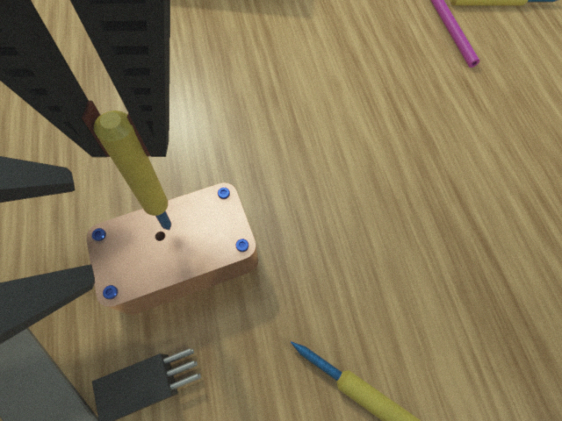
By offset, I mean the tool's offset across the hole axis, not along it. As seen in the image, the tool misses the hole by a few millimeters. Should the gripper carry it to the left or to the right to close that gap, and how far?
To the left, 4.6 mm
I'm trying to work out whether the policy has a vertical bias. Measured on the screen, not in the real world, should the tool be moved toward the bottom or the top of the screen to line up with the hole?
Bottom
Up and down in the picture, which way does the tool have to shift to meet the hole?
Down
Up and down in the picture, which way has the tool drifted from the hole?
Up
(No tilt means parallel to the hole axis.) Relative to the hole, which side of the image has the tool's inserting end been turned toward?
Left
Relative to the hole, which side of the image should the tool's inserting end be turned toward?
Right
